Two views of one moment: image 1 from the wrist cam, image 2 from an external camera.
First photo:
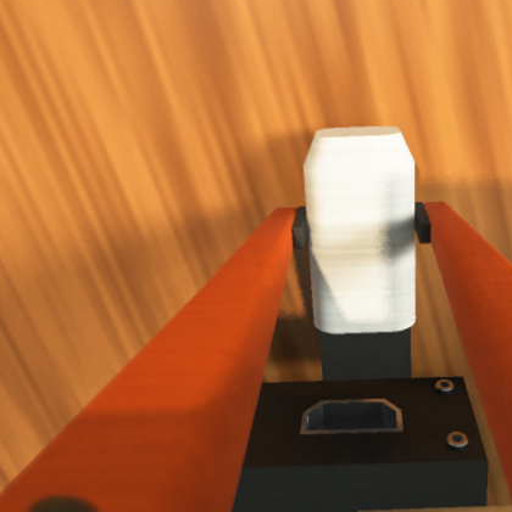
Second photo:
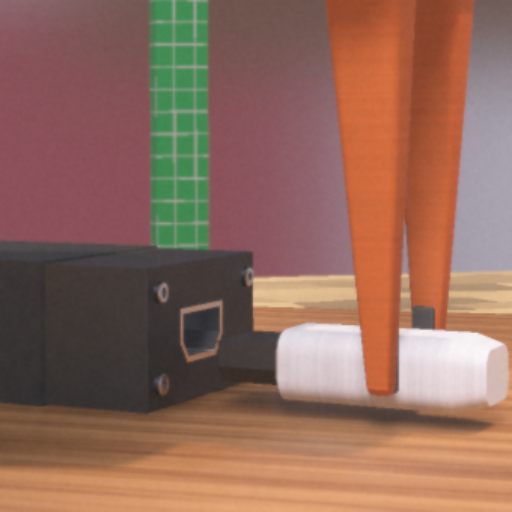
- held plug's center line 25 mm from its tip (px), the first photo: (362, 270)
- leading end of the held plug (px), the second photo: (235, 356)
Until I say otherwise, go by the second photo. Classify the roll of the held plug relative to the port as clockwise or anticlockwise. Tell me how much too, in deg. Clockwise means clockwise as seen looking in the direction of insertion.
1° anticlockwise
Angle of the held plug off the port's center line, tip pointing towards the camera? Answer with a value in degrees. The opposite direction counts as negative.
0
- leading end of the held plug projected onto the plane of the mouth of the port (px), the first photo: (367, 403)
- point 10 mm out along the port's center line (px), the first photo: (350, 378)
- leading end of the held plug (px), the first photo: (366, 368)
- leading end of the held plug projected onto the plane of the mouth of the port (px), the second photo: (194, 353)
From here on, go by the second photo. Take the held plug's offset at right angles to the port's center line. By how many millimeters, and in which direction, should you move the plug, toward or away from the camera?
3.1 mm away from the camera
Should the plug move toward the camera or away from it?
away
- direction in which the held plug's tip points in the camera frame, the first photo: [0.04, 0.95, 0.32]
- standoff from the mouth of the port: 9.4 mm
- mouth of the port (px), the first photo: (351, 415)
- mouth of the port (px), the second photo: (201, 331)
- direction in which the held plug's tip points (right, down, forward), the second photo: [-0.83, 0.00, 0.56]
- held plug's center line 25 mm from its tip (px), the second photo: (348, 364)
